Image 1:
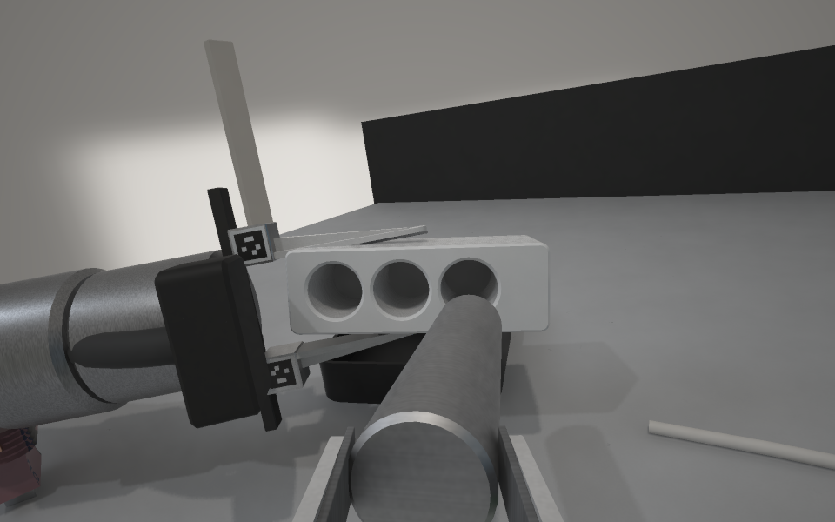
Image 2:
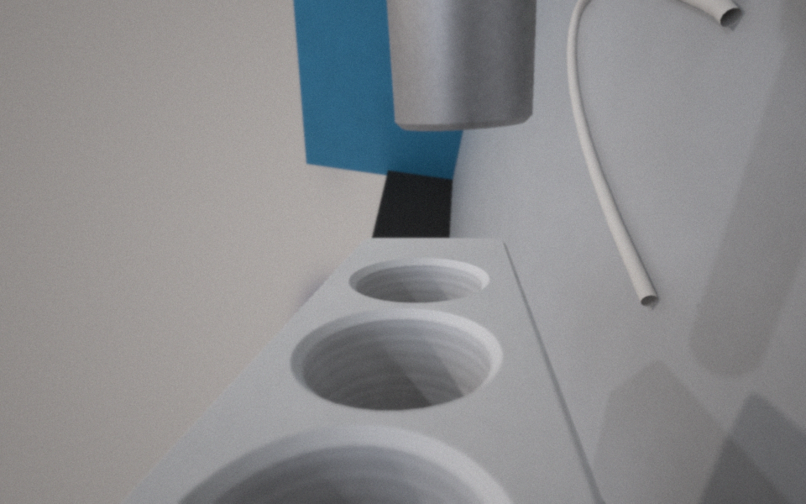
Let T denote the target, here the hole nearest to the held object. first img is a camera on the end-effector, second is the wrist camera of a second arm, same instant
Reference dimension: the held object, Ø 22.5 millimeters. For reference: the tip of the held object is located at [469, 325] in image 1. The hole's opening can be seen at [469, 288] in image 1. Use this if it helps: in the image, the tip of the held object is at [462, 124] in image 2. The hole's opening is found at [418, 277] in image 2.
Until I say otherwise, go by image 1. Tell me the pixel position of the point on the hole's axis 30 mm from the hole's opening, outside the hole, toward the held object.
[470, 305]
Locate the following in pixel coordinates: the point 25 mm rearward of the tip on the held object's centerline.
[463, 345]
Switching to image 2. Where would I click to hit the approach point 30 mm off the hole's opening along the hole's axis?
[415, 108]
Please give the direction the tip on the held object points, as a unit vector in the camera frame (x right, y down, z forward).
[0.06, 0.94, 0.35]
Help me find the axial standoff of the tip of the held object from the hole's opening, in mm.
27.2
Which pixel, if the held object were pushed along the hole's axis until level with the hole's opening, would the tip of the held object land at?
[461, 278]
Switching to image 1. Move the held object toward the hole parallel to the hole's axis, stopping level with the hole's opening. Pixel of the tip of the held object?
[468, 308]
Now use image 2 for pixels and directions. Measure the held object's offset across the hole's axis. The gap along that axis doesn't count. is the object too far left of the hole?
no
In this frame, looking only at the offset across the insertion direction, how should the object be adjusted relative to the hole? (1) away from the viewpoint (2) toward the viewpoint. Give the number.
1
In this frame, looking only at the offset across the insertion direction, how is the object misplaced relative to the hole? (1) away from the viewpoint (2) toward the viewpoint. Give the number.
2
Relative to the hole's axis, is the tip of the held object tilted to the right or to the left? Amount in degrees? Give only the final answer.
2 degrees right
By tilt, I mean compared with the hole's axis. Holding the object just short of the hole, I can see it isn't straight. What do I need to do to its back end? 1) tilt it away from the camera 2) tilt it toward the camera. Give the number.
1
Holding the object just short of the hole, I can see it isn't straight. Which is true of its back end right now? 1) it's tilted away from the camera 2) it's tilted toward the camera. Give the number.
2
